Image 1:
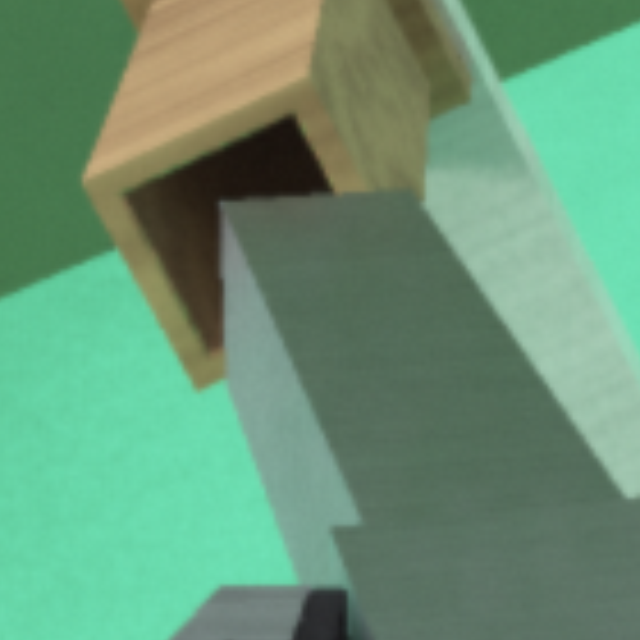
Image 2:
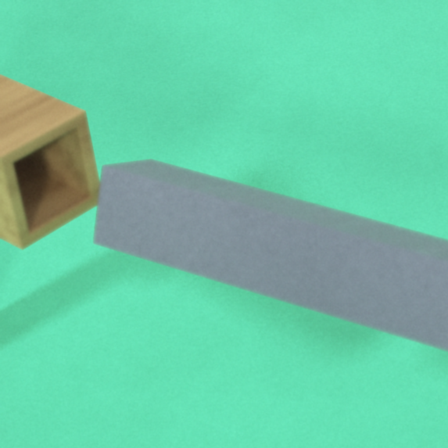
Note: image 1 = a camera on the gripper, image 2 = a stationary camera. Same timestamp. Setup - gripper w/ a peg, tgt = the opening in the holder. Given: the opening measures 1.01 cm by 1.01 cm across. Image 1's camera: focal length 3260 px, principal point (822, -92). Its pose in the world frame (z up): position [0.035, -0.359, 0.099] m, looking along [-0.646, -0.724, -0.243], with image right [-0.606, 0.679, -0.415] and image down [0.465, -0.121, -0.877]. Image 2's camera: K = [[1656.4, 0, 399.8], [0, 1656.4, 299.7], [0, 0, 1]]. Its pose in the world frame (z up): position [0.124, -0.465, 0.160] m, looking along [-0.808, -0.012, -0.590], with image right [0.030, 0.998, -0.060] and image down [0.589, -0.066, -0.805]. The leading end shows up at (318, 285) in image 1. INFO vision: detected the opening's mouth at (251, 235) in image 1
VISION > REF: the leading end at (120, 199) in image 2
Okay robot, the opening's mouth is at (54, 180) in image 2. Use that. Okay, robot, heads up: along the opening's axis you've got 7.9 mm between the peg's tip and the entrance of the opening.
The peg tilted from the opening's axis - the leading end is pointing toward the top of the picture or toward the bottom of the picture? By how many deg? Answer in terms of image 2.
down, 7°

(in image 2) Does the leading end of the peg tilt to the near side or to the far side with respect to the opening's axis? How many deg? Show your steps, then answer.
If it were straight, the peg would be seen about 47° from end-on
It's seen about 55° from end-on
Its rear end leans 55 - 47 = 8° to the far side, so its leading end points to the near side
So: near side, 8°

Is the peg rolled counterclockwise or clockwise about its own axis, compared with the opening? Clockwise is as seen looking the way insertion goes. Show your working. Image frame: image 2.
Across its leading end, its midline runs from (115, 238) to (125, 161)
Matched to the opening, that would run from (126, 232) to (114, 166)
So it's rolled about 25° clockwise
So: clockwise

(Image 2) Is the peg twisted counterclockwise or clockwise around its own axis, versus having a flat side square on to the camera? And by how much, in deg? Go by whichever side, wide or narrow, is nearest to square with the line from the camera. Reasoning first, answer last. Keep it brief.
Across its leading end, its midline runs from (115, 238) to (125, 161)
Square to the camera, that would run from (109, 238) to (131, 161)
So it's rolled about 15° counterclockwise
So: counterclockwise, 15°

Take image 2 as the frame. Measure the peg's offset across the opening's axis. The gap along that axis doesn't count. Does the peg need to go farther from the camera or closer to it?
Closer to the camera, by 3.7 mm.

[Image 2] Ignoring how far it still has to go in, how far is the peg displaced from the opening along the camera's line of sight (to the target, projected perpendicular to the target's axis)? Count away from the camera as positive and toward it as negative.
+3.7 mm
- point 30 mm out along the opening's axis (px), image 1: (204, 449)
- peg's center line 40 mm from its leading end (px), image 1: (450, 543)
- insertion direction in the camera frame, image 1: [-0.10, -0.22, 0.97]
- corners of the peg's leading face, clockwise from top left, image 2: (100, 164), (148, 158), (139, 233), (90, 242)
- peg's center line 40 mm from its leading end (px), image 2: (405, 281)
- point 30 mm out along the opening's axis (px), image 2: (225, 260)
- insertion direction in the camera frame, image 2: [-0.76, -0.34, 0.55]
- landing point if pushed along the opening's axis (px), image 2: (78, 180)
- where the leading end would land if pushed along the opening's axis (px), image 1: (325, 236)
